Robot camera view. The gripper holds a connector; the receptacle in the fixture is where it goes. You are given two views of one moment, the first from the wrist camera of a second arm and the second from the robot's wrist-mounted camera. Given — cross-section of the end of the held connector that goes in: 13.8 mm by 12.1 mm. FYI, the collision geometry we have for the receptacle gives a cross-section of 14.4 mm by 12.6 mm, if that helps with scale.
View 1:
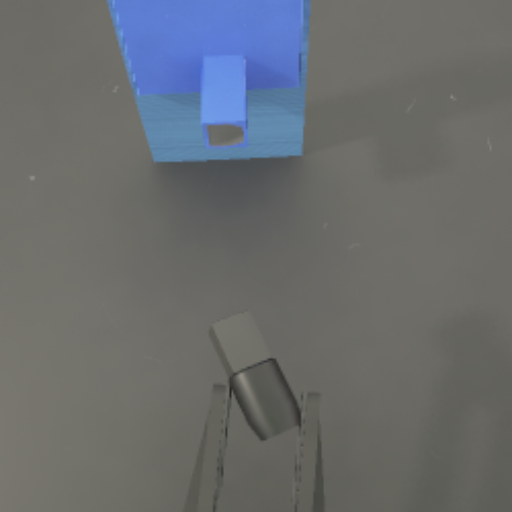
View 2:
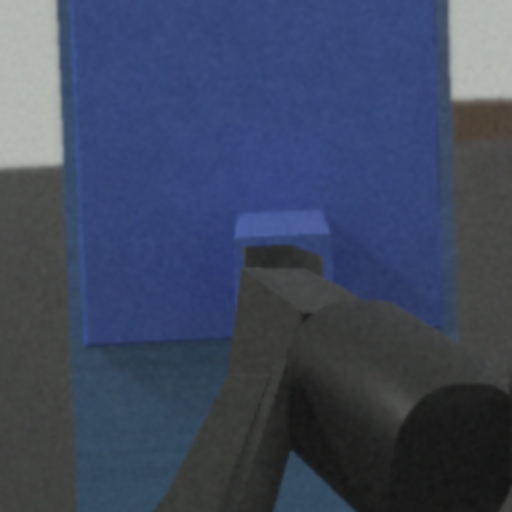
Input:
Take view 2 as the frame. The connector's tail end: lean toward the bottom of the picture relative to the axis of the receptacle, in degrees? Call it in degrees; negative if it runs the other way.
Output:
6
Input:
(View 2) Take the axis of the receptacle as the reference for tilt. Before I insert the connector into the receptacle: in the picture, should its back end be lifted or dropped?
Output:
Lifted
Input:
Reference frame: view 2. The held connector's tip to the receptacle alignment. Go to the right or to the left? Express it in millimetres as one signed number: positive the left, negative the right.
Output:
-0.5
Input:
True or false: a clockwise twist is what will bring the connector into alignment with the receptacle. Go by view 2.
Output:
False
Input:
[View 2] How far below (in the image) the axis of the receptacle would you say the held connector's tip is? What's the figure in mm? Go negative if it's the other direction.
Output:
-8.5
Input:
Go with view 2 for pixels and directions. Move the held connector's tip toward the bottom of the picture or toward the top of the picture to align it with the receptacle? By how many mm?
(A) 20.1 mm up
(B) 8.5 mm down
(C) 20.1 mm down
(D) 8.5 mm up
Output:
B
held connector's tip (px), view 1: (228, 320)
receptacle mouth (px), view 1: (225, 135)
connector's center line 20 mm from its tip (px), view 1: (257, 381)
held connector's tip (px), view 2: (285, 331)
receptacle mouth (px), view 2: (284, 289)
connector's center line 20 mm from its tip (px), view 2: (368, 394)
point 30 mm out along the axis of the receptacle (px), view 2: (286, 330)
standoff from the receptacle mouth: 70.0 mm
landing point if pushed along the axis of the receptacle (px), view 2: (280, 235)
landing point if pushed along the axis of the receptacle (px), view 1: (223, 122)
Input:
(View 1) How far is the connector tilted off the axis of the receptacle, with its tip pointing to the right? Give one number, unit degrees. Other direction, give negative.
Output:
-22
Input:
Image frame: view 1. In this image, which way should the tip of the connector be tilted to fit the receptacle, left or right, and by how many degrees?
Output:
Right, 22 degrees
